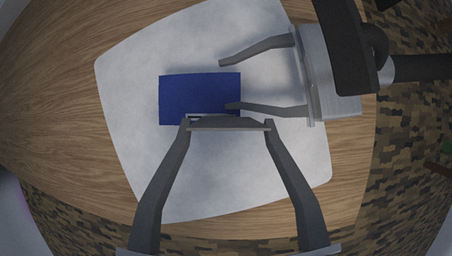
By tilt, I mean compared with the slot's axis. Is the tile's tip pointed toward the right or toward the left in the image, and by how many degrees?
Toward the left, 6°

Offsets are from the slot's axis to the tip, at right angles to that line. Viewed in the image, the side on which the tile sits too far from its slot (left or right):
Right
